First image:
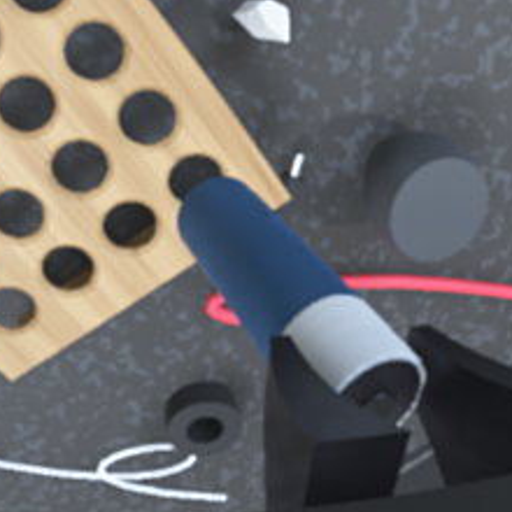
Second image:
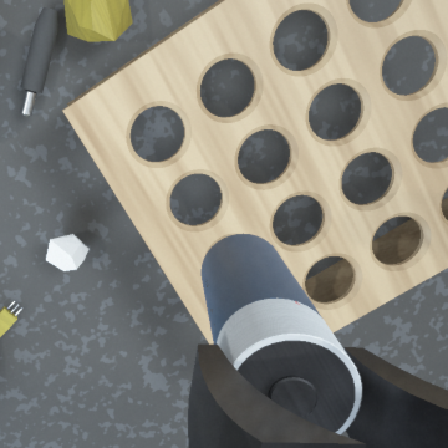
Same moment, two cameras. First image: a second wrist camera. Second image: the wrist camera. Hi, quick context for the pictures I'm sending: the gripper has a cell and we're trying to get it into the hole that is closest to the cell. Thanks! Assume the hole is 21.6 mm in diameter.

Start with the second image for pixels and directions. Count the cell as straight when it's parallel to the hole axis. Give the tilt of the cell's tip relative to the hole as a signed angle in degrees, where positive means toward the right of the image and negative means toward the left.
+12°

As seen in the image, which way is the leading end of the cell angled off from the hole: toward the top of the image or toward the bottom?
bottom

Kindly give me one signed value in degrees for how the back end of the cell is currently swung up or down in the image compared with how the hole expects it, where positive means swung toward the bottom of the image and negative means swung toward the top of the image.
-2°

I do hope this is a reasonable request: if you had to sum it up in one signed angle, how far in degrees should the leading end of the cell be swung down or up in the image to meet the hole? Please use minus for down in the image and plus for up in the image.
+2°

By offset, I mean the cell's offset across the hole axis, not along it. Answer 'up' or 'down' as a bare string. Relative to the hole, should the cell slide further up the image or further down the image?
up

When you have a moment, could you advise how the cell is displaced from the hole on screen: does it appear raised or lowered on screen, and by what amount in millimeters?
Lowered, 1.6 mm

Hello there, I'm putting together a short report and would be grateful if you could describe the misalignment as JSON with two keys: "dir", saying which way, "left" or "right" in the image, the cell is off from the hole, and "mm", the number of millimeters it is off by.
{"dir": "left", "mm": 10.4}

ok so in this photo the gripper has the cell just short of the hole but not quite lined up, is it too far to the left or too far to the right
too far to the left
